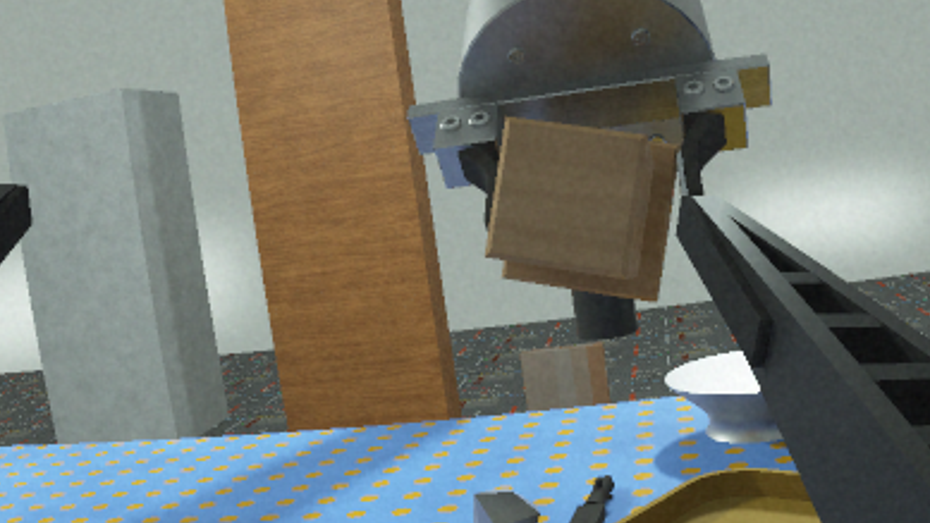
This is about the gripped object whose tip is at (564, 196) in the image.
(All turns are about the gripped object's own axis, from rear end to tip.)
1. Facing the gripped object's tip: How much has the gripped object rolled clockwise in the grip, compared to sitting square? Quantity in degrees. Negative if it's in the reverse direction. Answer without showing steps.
16
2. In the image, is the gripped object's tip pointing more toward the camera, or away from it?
Toward
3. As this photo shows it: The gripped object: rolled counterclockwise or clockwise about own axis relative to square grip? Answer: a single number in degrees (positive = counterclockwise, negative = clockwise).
-16
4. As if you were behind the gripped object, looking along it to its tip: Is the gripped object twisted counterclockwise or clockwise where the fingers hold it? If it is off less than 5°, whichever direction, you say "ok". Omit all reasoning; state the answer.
Counterclockwise
